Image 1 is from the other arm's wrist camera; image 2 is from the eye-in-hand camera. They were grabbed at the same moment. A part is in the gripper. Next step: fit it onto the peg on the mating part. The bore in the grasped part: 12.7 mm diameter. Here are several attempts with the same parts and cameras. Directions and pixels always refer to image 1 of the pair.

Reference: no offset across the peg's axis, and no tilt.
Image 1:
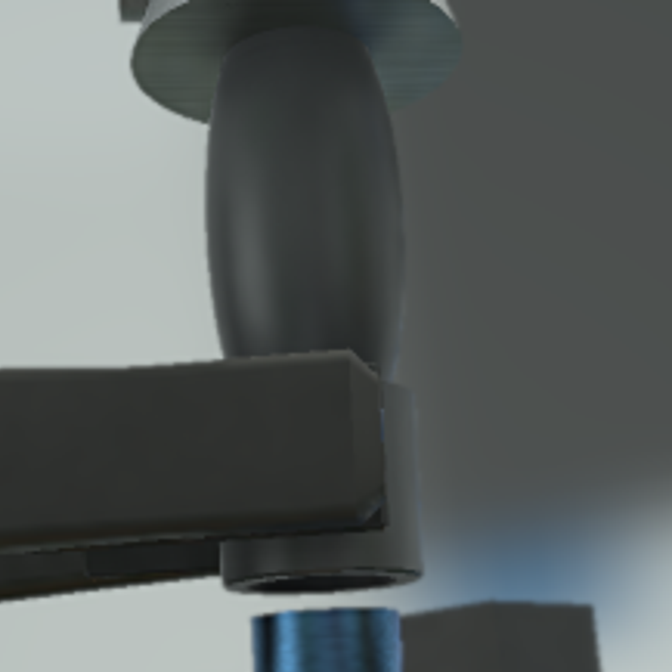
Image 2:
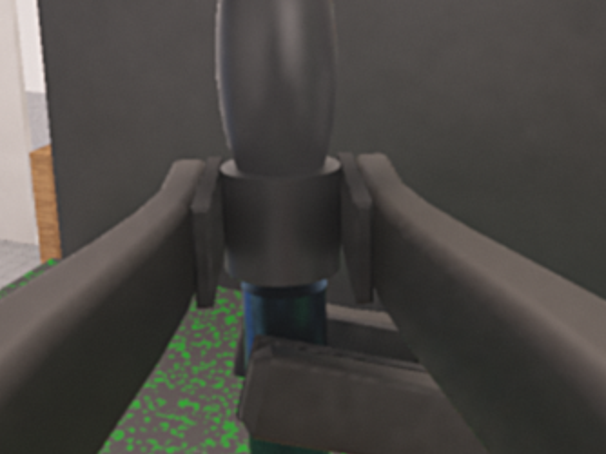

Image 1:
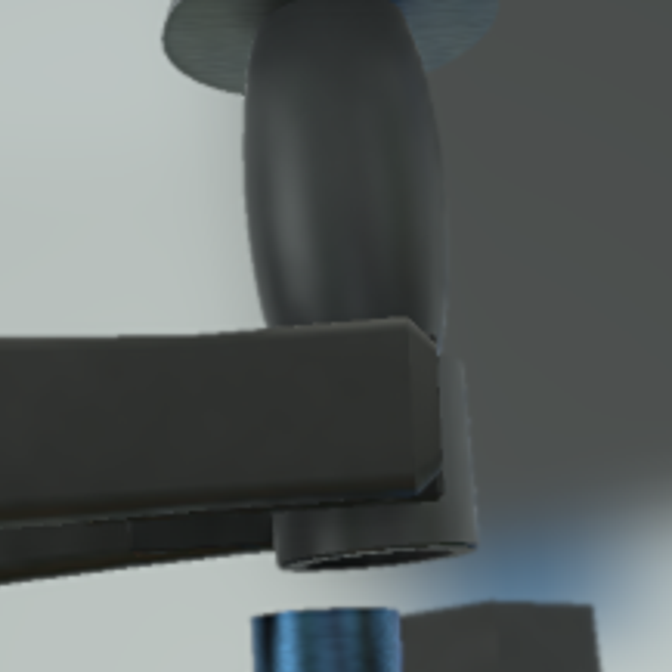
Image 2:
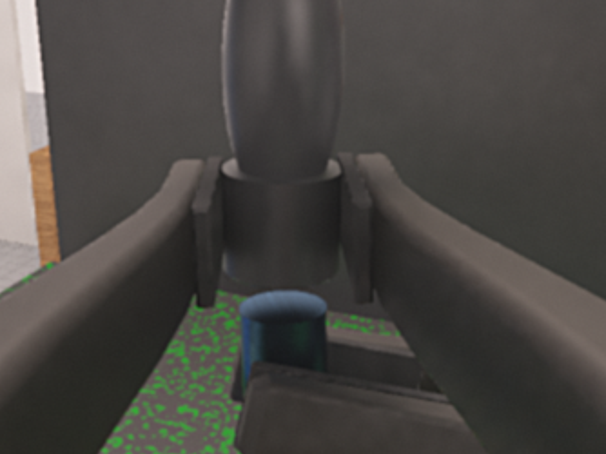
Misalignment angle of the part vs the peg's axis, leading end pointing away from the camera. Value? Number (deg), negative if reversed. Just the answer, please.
+2.2
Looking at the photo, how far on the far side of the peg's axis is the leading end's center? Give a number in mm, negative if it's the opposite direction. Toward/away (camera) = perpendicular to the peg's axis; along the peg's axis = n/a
-0.2
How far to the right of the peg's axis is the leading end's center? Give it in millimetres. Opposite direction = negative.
+4.7
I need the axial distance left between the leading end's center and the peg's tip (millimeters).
4.3 mm

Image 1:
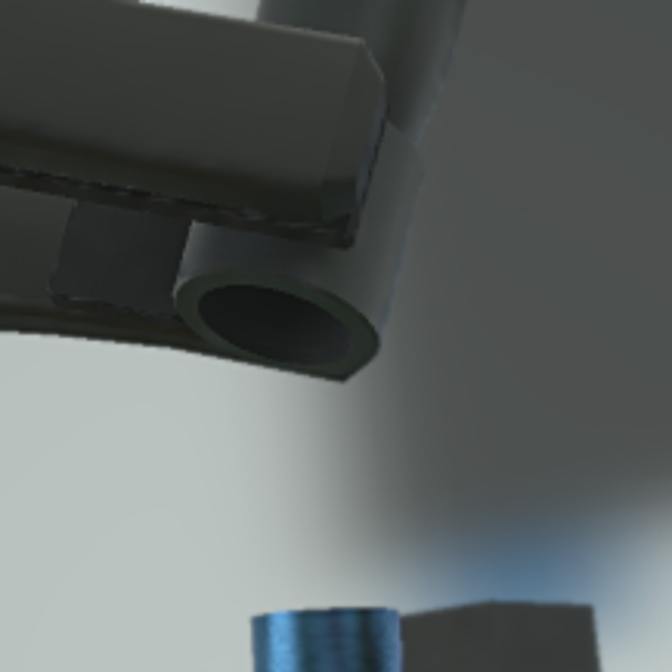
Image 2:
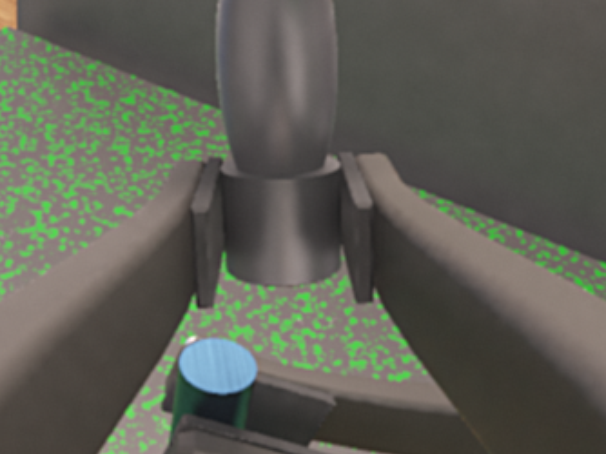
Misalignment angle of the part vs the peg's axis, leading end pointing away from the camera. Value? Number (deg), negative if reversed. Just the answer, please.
-9.9
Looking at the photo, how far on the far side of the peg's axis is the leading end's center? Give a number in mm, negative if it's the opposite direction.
-6.7
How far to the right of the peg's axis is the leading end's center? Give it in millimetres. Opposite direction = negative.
-2.8
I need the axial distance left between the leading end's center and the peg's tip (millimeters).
22.4 mm
